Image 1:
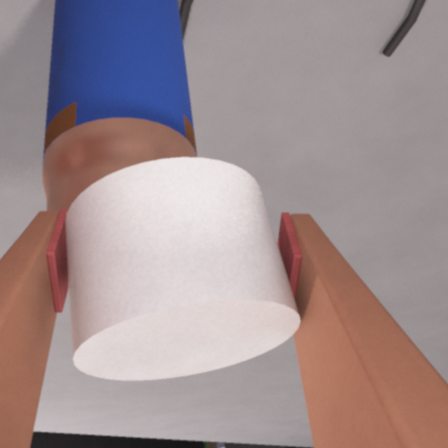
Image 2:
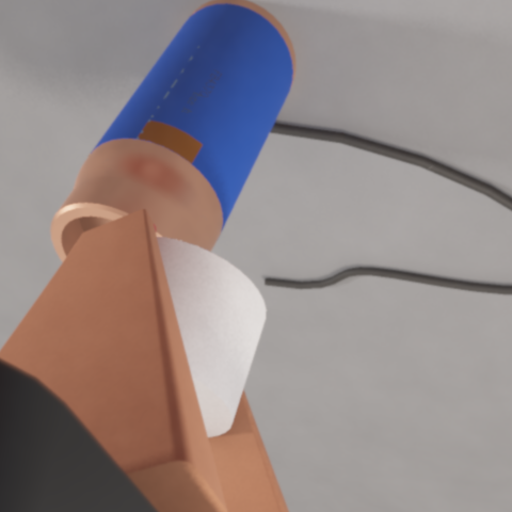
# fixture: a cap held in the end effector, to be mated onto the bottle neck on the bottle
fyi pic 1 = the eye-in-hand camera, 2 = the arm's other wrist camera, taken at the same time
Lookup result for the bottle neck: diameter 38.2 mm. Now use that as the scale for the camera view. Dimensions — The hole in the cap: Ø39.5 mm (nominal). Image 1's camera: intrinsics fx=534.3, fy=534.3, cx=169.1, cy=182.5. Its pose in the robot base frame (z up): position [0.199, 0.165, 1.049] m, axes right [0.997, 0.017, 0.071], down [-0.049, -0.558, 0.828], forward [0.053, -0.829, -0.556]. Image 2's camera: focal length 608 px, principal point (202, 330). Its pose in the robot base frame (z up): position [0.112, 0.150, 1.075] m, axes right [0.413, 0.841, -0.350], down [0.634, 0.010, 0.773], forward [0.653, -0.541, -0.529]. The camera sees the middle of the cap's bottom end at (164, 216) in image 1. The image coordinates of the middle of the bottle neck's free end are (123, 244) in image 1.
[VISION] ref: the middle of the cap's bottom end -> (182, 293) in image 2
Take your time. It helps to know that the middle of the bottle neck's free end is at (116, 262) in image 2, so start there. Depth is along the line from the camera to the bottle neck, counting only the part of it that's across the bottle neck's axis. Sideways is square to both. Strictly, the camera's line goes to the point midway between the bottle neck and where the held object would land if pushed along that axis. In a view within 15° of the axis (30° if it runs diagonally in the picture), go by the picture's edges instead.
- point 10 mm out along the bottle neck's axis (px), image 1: (124, 282)
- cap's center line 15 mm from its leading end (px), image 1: (176, 278)
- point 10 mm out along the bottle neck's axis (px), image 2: (99, 291)
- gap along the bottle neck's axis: 2 mm
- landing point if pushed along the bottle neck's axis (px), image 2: (185, 287)
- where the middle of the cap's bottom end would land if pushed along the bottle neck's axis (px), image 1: (164, 208)
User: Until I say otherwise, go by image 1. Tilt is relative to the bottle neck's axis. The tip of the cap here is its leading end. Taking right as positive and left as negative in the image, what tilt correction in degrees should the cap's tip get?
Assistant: 5°
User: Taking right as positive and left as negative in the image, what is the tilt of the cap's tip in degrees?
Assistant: -5°
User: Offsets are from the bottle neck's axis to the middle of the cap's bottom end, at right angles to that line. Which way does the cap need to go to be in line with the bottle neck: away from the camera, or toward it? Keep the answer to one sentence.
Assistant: It needs to go away from the camera.
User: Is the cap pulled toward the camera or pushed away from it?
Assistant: pulled
